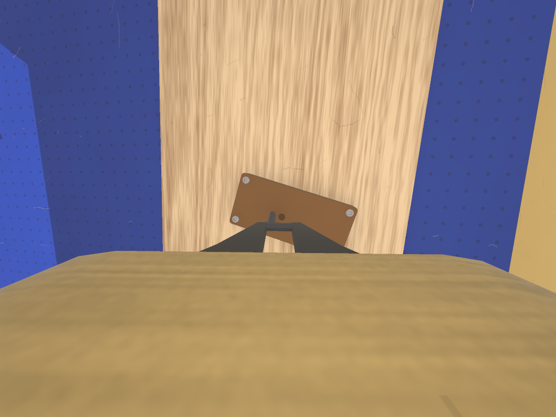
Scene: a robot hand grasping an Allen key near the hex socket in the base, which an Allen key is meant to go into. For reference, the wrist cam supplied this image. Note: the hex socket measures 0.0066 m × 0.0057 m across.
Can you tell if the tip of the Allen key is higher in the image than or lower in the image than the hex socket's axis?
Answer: higher

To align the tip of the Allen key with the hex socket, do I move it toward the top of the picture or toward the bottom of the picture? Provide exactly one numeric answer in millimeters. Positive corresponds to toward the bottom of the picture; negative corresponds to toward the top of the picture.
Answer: +2.5

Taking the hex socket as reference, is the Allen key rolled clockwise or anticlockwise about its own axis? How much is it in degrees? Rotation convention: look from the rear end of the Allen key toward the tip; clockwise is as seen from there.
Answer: Can't tell exactly from this view: somewhere between 7 deg anticlockwise and 44 deg anticlockwise. I'd look again from closer, or from another side.

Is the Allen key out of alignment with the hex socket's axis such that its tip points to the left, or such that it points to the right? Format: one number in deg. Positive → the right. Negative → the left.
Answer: -9

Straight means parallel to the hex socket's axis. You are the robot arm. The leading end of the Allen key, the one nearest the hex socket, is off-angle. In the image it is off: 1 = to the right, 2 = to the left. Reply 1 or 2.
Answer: 2

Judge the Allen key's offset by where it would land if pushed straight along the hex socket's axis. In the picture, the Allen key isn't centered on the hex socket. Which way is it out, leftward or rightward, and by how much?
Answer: Leftward, 7.6 mm
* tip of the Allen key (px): (272, 214)
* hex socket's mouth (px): (281, 216)
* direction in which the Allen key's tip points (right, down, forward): [0.01, -0.17, 0.98]
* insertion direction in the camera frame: [0.16, -0.14, 0.98]
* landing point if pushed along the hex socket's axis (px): (272, 213)
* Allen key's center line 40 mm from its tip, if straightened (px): (261, 224)
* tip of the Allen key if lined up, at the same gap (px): (281, 217)
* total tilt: 9 deg
